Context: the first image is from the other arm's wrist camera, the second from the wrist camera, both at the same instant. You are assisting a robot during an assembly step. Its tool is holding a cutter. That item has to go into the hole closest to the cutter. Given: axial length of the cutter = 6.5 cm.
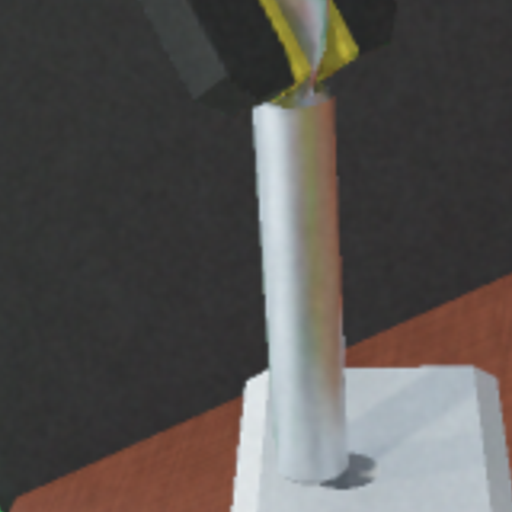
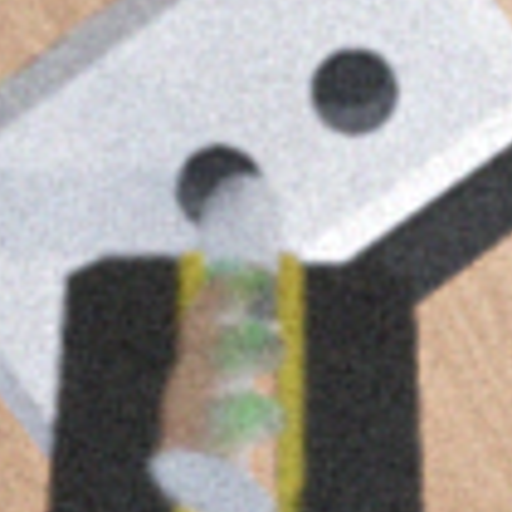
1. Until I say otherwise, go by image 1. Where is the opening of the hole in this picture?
x=343, y=470
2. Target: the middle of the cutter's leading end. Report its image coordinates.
x=312, y=471
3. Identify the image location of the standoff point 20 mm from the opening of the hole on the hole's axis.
x=336, y=224
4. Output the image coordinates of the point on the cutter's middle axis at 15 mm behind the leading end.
x=302, y=288
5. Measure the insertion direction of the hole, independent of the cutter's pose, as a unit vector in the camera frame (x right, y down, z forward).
[0.01, 0.80, 0.59]
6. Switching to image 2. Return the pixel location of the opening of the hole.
x=220, y=188
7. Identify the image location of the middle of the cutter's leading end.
x=246, y=215
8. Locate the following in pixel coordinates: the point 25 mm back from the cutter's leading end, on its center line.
x=237, y=293
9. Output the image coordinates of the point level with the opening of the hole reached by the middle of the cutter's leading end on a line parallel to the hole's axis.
x=246, y=215
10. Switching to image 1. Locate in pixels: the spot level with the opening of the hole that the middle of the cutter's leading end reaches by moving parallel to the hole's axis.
x=312, y=473
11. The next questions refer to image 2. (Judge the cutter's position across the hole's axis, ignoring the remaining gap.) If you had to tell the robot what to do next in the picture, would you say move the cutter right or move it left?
I'd say move it left.
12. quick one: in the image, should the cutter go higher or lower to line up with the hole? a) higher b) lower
a
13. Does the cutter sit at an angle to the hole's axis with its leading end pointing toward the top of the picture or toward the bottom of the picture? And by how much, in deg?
1° up
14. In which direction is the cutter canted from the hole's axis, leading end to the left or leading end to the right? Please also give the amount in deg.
1° right
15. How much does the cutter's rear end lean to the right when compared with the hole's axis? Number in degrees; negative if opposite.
-1
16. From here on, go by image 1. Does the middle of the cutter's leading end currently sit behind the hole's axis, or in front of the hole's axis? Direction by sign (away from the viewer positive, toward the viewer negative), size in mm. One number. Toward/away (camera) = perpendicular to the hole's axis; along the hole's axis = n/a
0
